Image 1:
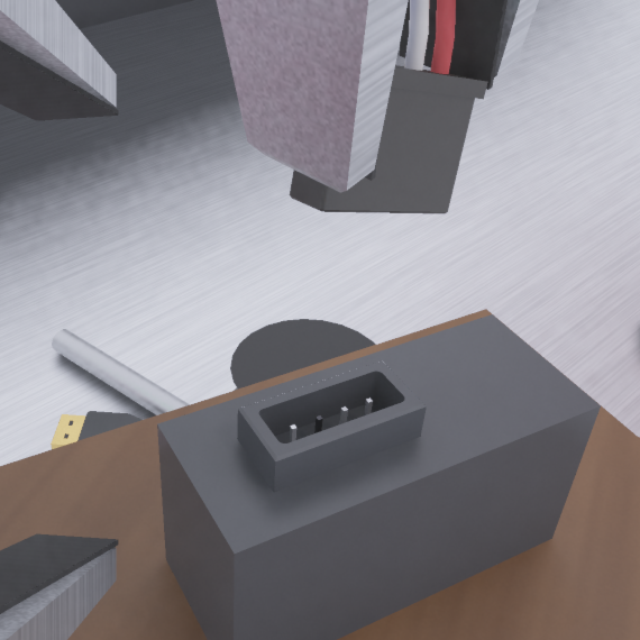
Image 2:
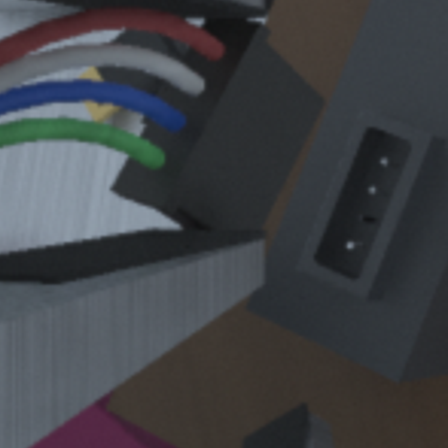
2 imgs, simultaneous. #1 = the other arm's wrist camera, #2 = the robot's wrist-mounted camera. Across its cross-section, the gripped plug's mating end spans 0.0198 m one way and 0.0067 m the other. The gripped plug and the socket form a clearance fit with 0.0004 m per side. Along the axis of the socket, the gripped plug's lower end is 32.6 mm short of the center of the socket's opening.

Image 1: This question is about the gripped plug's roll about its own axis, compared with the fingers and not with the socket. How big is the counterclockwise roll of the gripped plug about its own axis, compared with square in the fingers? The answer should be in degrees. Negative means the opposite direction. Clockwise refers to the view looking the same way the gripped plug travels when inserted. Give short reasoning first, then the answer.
Across its leading end, its midline runs from (303, 204) to (430, 207)
Square in the fingers, that would run from (318, 210) to (415, 202)
So it's rolled about 14° clockwise
Answer: -14
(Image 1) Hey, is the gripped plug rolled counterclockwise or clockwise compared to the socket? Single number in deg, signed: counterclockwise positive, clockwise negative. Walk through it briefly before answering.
Across its leading end, its midline runs from (303, 204) to (430, 207)
Matched to the socket, that would run from (299, 202) to (434, 209)
So it's rolled about 5° counterclockwise
Answer: 5
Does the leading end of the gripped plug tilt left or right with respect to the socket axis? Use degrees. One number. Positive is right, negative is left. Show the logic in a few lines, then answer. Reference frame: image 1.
Leading end at (370, 206)
10 mm back along its center line: (388, 120)
If it were straight, that would be at (380, 126)
The difference has a component of 8.0 px right
At about 8.99 px/mm, that's 8.0 / 8.99 = 0.9 mm
Its back end leans asin(0.9 / 10) = 5° that way, so its leading end points left
Answer: -5
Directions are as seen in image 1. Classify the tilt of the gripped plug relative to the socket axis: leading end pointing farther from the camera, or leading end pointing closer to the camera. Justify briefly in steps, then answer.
If it were straight, the gripped plug would be seen about 61° from end-on
It's seen about 79° from end-on
Its back end leans 79 - 61 = 18° farther from the camera, so its leading end points closer to the camera
Answer: Closer
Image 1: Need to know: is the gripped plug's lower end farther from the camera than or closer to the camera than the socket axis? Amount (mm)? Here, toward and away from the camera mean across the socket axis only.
Closer, 0.3 mm
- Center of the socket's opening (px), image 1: (332, 405)
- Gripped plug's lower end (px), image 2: (266, 171)
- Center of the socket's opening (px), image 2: (362, 202)
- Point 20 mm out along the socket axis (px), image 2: (300, 188)
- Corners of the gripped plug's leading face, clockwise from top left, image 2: (282, 89), (328, 100), (248, 259), (202, 242)
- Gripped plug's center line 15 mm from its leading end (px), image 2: (191, 108)
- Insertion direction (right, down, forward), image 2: [0.30, 0.15, 0.94]
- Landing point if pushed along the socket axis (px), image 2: (375, 197)
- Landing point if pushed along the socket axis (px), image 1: (346, 408)
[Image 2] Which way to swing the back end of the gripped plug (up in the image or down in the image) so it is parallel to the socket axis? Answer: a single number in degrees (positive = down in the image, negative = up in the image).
17
